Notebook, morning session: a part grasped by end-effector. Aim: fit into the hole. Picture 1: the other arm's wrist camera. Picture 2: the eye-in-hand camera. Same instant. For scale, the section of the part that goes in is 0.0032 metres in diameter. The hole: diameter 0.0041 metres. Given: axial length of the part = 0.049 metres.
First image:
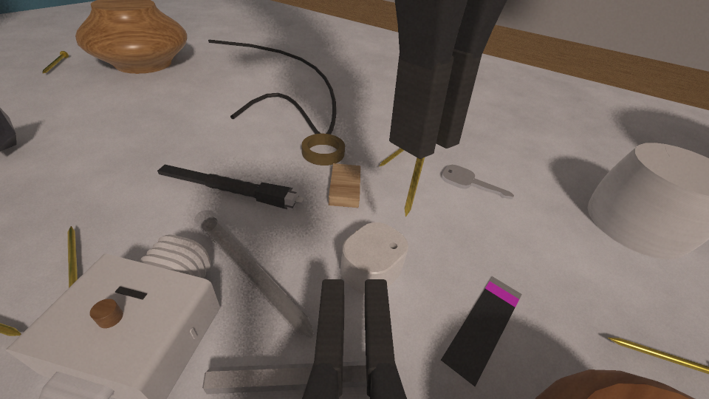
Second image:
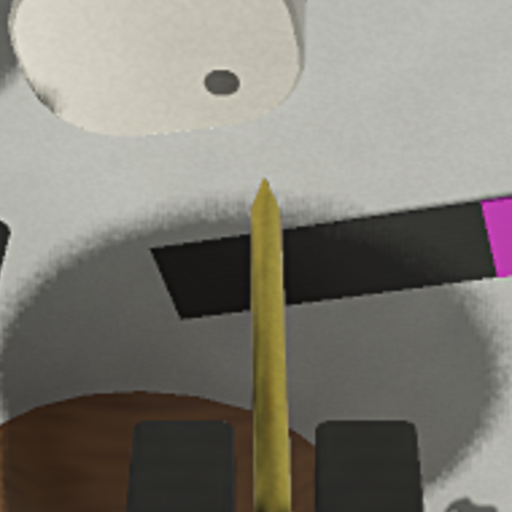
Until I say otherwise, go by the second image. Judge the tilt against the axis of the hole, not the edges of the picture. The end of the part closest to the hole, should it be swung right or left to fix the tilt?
It should be swung right.

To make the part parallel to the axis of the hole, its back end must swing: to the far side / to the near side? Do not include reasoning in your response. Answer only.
Far side

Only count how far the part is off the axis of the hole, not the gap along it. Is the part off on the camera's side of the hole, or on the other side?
the camera's side

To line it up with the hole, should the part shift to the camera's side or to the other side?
the other side

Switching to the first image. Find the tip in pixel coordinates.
(405, 216)

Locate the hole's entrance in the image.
(393, 245)

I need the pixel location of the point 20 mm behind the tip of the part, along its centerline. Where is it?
(414, 181)

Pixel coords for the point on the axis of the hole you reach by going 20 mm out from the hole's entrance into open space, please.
(400, 217)

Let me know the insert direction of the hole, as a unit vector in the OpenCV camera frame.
[-0.08, 0.74, 0.67]

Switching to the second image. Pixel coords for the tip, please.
(264, 179)

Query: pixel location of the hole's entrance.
(221, 82)

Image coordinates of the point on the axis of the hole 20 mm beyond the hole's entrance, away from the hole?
(211, 211)

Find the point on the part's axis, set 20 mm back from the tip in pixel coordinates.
(268, 323)

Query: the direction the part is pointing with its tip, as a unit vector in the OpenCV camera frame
[-0.02, -0.62, 0.78]

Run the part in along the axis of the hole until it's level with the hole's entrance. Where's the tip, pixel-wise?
(269, 75)

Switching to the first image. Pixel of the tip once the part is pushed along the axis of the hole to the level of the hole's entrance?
(399, 239)

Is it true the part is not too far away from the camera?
No

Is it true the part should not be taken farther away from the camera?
Yes
